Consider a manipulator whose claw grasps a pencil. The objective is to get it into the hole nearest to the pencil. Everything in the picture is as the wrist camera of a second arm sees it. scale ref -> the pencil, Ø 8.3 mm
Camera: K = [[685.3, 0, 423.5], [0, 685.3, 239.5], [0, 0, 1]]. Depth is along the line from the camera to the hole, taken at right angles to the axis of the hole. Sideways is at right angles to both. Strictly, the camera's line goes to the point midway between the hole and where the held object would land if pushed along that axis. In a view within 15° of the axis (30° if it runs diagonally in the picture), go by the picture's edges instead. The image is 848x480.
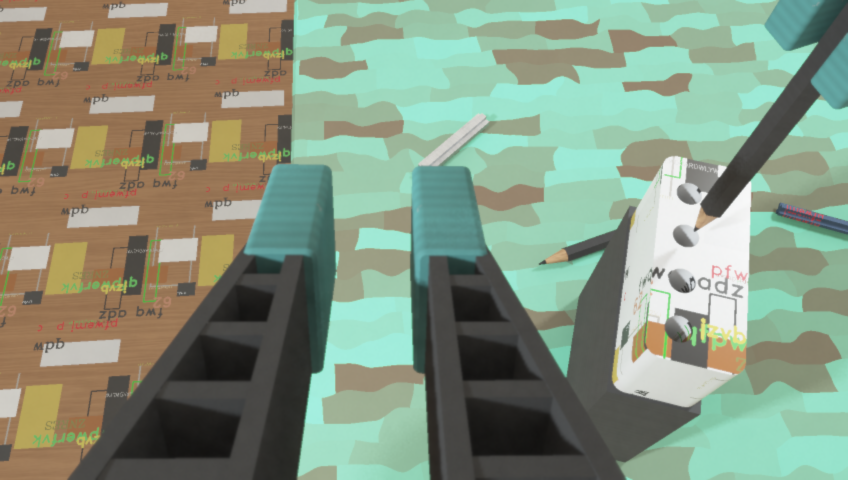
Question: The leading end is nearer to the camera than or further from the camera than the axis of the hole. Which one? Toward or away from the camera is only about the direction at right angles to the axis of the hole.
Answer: Nearer
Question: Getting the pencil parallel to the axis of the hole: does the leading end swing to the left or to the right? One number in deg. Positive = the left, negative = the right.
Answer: 0
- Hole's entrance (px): [685, 235]
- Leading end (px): [694, 230]
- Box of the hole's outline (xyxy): [672, 224, 699, 247]
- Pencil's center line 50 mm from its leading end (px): [767, 136]
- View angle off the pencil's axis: 36 degrees
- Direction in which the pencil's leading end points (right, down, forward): [-0.02, 0.47, 0.88]
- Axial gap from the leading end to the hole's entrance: 5.8 mm
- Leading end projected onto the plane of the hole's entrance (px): [688, 239]
